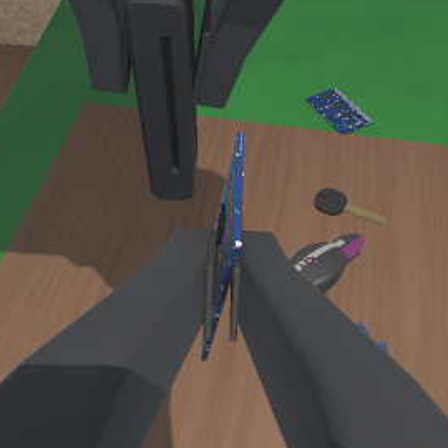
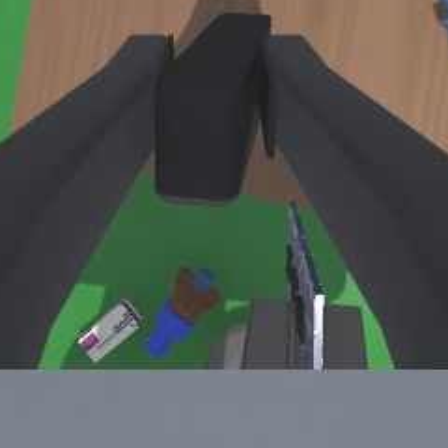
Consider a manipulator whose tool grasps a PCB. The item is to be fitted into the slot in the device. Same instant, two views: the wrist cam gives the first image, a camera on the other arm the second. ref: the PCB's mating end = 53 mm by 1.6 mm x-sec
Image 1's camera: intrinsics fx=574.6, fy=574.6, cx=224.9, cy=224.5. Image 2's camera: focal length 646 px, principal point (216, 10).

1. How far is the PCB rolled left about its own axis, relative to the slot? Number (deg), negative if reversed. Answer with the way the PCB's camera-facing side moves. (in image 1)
-7
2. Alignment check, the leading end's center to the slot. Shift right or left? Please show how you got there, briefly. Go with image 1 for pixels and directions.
Leading end at (223, 205), slot at (171, 114)
Gap along the axis ≈ 25.6 mm
Pushed straight in, it lands at (227, 130)
Its miss has a component of 57.9 px right
Scale that way ≈ 3.57 px/mm
Offset = 57.9 / 3.57 = 16.2 mm
Final answer: Left
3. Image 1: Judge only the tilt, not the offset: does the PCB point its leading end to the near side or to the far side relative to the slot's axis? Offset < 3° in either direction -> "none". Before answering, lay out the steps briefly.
If it were straight, the PCB would be seen about 57° from end-on
It's seen about 51° from end-on
Its rear end leans 57 - 51 = 6° to the near side, so its leading end points to the far side
Final answer: Far side
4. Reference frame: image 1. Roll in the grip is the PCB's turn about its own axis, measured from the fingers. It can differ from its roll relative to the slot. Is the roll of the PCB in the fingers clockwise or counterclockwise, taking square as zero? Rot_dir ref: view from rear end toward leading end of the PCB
Clockwise
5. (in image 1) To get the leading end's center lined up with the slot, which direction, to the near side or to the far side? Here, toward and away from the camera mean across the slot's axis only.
Near side
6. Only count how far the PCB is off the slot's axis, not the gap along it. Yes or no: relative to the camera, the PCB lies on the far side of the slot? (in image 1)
Yes
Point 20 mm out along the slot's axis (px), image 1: (163, 172)
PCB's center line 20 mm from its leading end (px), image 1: (219, 269)
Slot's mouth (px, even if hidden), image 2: (233, 134)
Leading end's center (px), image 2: (303, 239)
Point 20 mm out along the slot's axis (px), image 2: (232, 220)
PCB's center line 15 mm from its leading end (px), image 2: (302, 303)
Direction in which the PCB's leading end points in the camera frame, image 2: [0.02, -1.00, -0.04]
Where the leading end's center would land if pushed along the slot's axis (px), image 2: (307, 131)
